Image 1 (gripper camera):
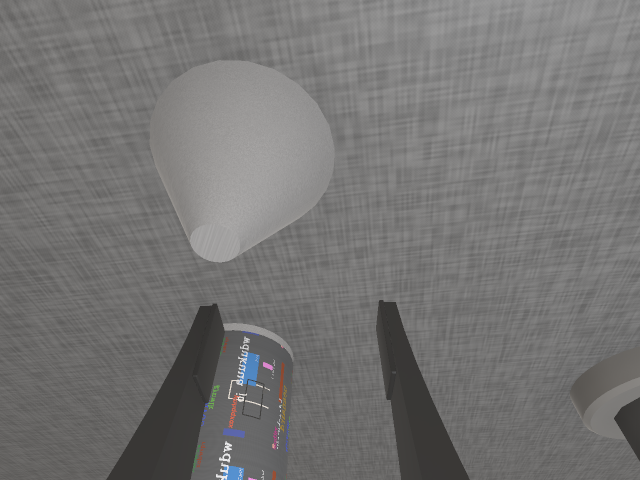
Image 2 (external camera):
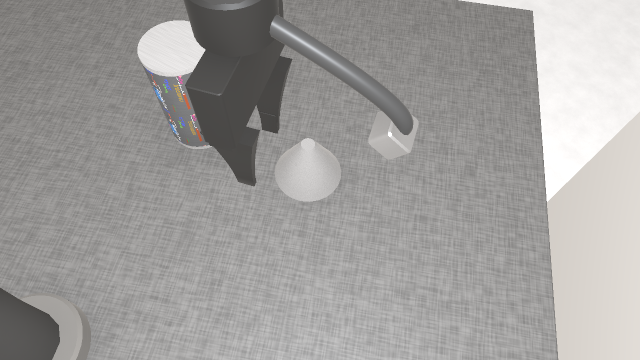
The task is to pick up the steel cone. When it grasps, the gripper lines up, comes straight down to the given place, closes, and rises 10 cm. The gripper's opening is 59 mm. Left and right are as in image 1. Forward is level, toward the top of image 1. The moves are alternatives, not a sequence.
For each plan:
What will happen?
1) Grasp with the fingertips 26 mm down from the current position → The fingers miss it, and close on air.
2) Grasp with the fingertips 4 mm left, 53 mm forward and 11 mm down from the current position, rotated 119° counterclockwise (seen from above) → It slips out as the fingers close.
